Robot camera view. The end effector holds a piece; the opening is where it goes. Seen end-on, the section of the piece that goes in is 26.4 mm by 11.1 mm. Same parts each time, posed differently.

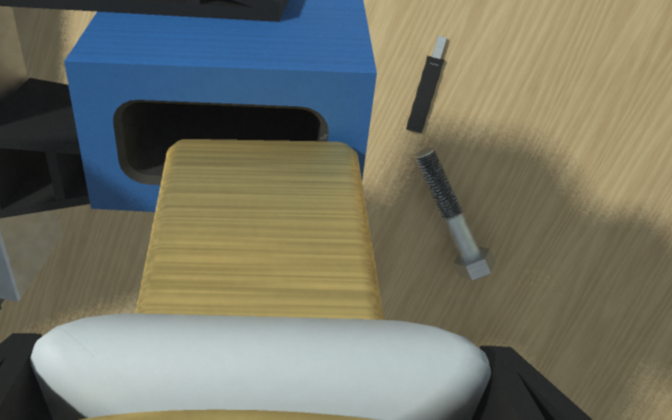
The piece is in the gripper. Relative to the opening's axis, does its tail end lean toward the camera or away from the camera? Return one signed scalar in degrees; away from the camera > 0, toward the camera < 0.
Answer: 4
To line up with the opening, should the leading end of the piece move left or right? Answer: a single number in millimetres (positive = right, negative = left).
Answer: -6.3
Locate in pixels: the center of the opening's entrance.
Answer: (220, 147)
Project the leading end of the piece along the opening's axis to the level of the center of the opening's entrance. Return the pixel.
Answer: (262, 164)

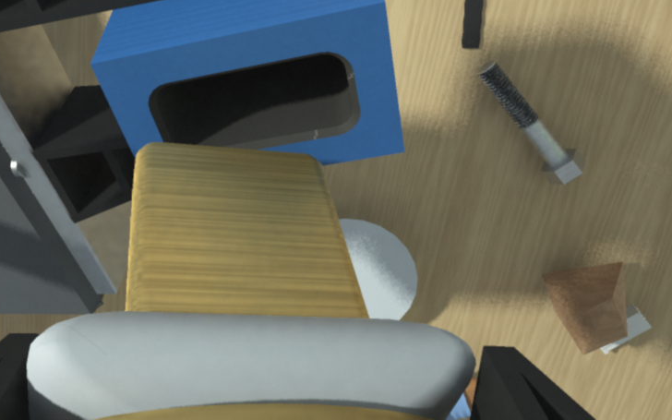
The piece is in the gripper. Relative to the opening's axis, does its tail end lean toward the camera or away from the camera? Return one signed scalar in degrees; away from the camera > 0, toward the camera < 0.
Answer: -2
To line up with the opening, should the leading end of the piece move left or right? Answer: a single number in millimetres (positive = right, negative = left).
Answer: 3.4
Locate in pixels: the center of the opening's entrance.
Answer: (254, 110)
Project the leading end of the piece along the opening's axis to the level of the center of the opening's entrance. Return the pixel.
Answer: (229, 142)

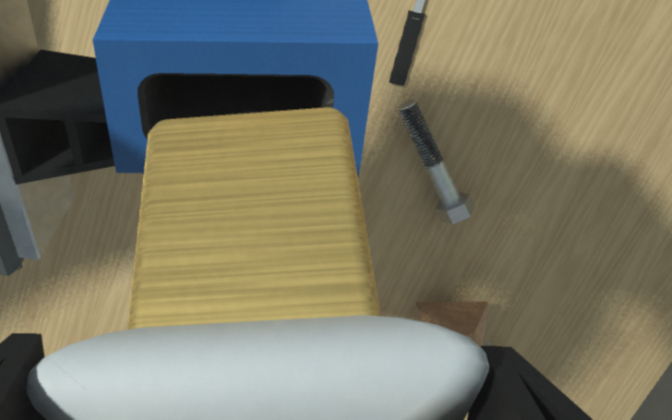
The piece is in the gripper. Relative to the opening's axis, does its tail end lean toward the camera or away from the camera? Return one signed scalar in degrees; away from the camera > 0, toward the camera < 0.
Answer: 10
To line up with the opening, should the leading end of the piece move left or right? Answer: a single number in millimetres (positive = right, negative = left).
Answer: -2.2
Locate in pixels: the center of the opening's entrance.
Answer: (235, 113)
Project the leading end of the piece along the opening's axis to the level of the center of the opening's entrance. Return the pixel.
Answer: (251, 87)

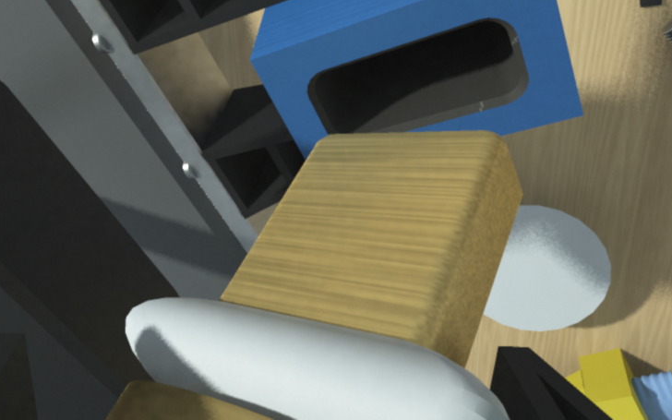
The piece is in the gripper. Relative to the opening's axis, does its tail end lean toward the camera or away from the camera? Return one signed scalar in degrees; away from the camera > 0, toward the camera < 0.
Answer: 5
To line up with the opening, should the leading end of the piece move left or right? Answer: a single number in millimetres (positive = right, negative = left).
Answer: 0.5
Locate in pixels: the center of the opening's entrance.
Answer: (413, 87)
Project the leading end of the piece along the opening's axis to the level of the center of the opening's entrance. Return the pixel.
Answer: (410, 99)

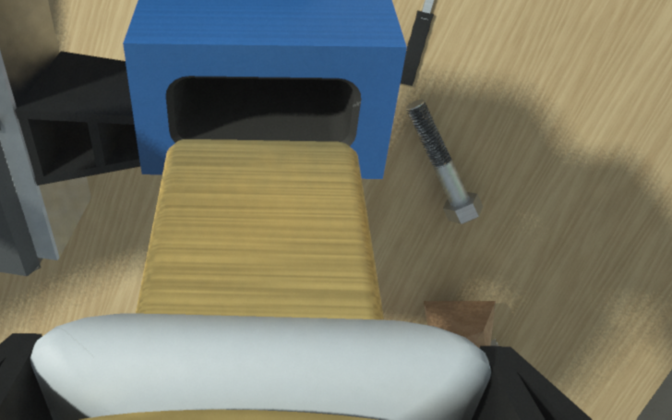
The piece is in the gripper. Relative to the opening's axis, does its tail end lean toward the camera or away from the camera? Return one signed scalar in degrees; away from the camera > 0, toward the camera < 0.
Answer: 0
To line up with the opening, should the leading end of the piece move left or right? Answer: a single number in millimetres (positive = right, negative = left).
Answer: 0.0
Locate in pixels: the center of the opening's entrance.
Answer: (262, 116)
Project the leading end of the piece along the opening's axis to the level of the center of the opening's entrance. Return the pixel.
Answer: (262, 116)

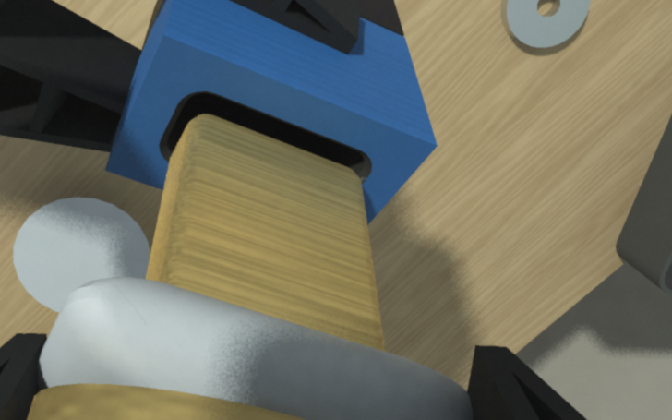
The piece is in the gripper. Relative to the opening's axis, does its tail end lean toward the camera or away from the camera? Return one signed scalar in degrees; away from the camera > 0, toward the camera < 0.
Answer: 0
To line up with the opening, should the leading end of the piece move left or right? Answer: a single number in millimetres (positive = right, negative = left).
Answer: 0.0
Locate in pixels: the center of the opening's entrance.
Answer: (266, 158)
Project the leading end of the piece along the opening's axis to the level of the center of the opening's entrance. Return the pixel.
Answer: (266, 157)
